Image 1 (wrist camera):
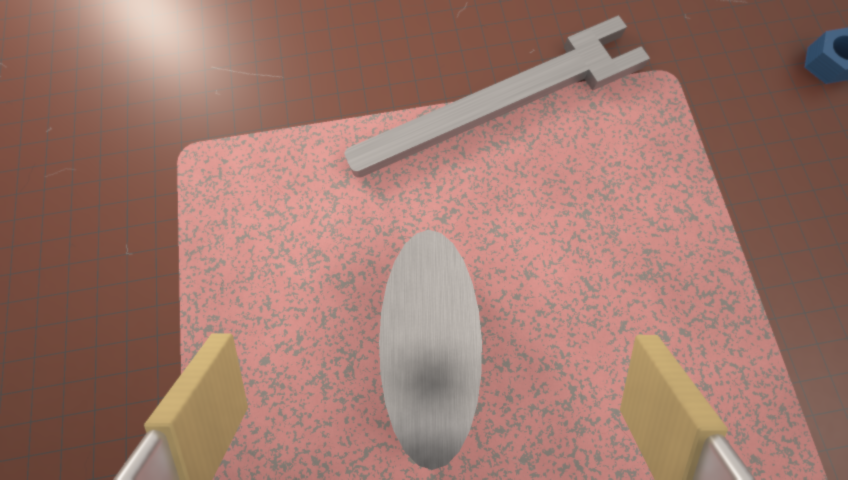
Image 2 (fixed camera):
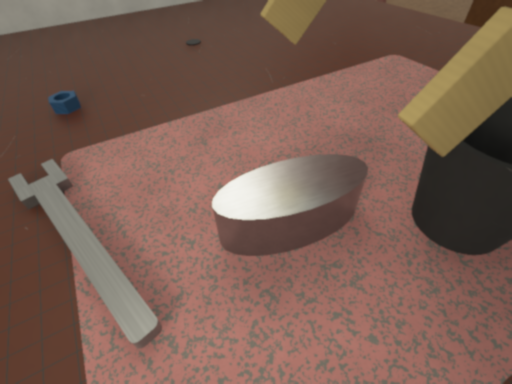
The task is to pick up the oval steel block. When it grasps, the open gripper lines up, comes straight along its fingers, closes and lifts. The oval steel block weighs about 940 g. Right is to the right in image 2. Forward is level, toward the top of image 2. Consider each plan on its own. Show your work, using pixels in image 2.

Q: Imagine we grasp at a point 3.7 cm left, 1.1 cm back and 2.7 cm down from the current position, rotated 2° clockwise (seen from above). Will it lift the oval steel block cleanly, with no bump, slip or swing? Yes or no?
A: Open fingertips: [223, 87] and [289, 217]
Their height above the table: 7.4 cm
Way in: clear.
Between the pads: nothing. They close 4.0 cm short of it.
Answer: No

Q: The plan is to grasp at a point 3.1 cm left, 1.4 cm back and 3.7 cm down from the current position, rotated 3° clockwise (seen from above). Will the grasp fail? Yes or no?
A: Open fingertips: [235, 104] and [301, 242]
Their height above the table: 6.4 cm
Way in: clear.
Between the pads: nothing. They close 2.7 cm short of it.
Answer: Yes
